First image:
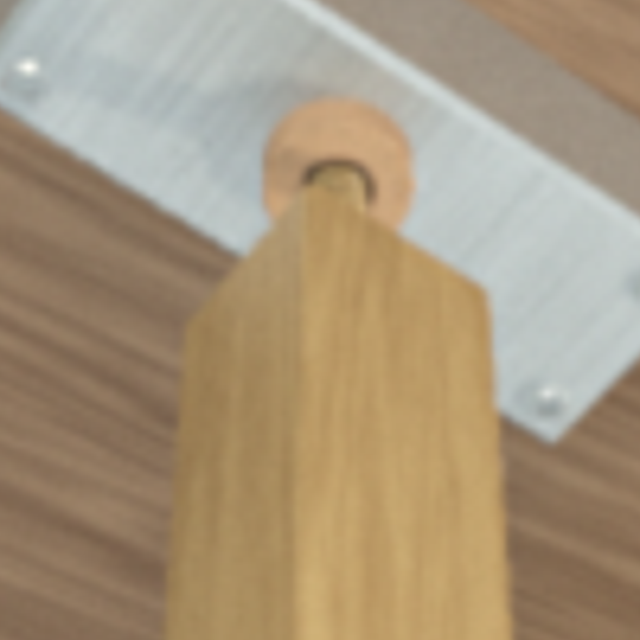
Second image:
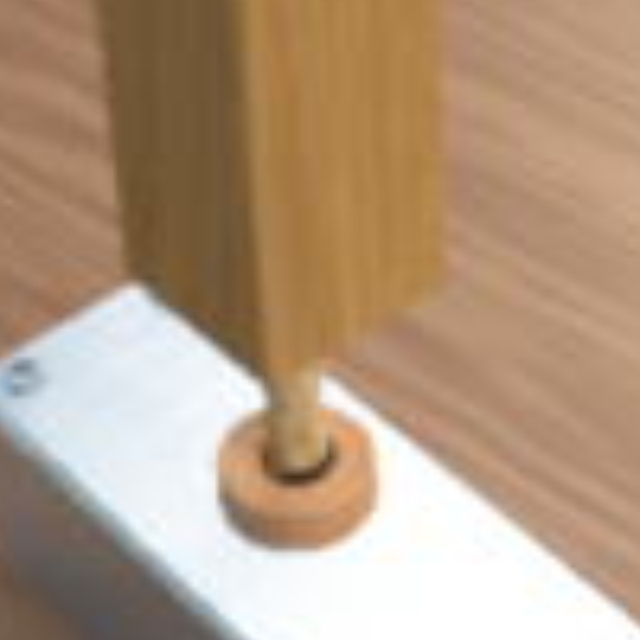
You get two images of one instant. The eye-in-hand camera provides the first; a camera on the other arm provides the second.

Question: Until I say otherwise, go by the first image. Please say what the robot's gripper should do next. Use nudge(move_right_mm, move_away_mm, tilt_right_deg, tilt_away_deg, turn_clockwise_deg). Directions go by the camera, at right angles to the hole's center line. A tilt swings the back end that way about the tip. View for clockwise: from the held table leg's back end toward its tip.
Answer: nudge(0.0, 0.4, 0, 0, 0)
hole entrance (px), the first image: (337, 191)
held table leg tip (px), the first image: (337, 188)
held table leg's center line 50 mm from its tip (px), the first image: (335, 490)
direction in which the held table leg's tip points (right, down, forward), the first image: [-0.03, -0.47, 0.88]
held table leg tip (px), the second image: (297, 451)
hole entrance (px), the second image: (296, 455)
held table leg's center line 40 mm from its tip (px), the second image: (274, 131)
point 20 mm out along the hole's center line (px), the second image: (285, 307)
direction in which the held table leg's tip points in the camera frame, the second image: [0.04, 0.67, 0.74]
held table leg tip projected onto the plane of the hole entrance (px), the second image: (297, 452)
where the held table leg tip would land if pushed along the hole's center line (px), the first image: (337, 187)
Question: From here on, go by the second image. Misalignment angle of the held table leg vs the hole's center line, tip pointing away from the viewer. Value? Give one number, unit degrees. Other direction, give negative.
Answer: 0
